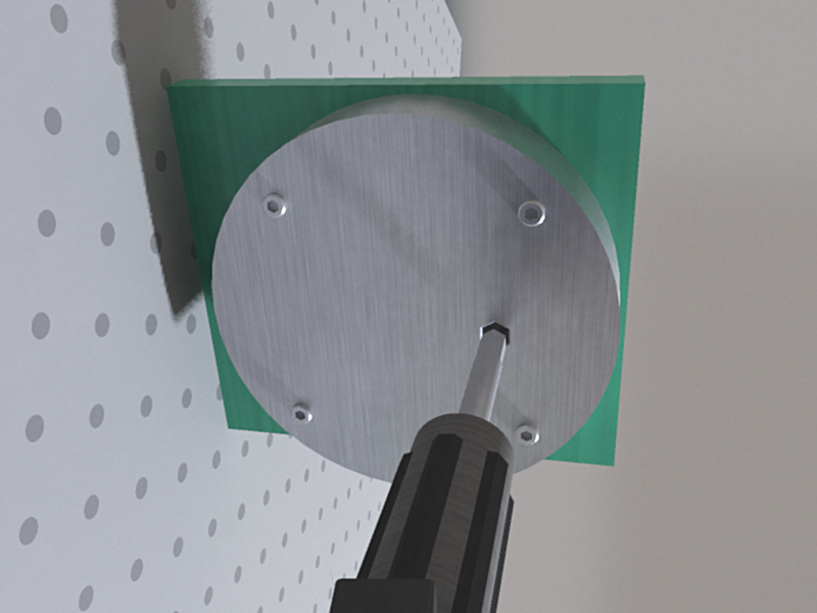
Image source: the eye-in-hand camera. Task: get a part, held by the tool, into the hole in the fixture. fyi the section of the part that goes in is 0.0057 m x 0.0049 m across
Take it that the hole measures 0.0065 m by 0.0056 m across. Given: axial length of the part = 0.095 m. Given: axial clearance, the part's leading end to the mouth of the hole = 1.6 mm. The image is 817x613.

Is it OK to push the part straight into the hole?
Yes. It's lined up and straight, so push it straight in.

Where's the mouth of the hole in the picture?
[495, 335]

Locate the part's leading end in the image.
[494, 340]

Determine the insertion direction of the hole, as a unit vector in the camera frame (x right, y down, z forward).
[0.22, -0.44, 0.87]

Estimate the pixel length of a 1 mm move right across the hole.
4.7

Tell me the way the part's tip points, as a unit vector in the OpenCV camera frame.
[0.22, -0.44, 0.87]

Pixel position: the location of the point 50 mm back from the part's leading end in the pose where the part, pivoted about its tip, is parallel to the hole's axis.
[453, 494]

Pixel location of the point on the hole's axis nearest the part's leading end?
[494, 339]

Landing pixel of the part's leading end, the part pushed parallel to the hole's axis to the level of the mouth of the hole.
[495, 336]
